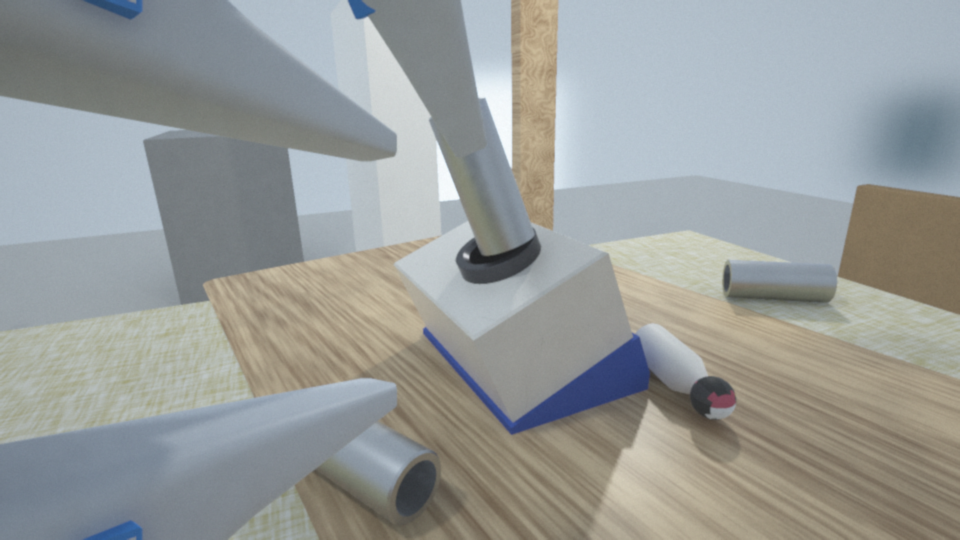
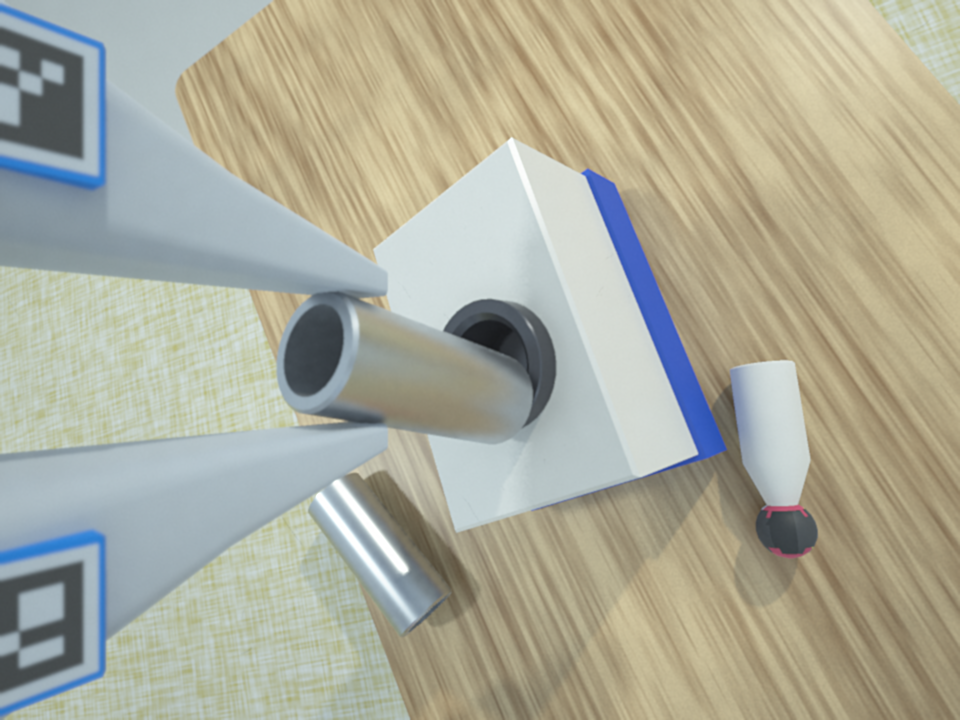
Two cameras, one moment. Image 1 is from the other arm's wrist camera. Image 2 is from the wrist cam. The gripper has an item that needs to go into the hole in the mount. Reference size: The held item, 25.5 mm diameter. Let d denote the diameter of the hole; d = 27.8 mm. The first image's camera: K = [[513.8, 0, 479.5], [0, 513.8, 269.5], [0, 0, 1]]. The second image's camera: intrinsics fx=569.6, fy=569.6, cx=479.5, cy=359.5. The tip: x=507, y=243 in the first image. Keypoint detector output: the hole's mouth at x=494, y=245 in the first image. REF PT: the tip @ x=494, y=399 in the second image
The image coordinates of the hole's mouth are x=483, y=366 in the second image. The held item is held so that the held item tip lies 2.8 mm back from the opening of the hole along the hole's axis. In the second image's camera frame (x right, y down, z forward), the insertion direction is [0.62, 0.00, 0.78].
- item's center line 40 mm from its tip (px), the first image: x=475, y=157
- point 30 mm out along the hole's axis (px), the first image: x=471, y=187
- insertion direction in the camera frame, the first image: [0.36, 0.82, 0.45]
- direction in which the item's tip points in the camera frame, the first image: [0.36, 0.90, 0.26]
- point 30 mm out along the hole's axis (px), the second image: x=410, y=367
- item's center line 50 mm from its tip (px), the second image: x=358, y=362
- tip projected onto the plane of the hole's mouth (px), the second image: x=500, y=398
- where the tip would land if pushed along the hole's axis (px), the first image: x=509, y=248
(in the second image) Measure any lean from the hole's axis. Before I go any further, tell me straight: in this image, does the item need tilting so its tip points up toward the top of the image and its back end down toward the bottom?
Yes
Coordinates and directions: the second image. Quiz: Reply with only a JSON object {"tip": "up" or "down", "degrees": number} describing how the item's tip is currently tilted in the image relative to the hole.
{"tip": "down", "degrees": 12}
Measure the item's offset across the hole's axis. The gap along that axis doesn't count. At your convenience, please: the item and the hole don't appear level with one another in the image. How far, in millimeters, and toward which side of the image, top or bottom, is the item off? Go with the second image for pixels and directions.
Toward the bottom, 10 mm
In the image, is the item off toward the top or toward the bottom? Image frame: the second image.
Bottom
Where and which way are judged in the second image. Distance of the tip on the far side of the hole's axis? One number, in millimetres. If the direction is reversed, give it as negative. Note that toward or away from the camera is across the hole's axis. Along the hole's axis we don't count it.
-5
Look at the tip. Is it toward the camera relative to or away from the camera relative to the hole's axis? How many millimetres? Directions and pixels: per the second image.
toward, 5 mm
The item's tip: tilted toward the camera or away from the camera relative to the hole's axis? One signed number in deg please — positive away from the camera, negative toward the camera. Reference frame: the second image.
1
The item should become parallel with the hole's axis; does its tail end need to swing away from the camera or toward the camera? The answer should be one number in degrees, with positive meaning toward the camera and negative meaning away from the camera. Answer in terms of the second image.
-1
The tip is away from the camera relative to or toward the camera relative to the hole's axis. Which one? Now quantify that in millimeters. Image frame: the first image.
toward, 9 mm
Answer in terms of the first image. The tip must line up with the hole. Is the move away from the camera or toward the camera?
away
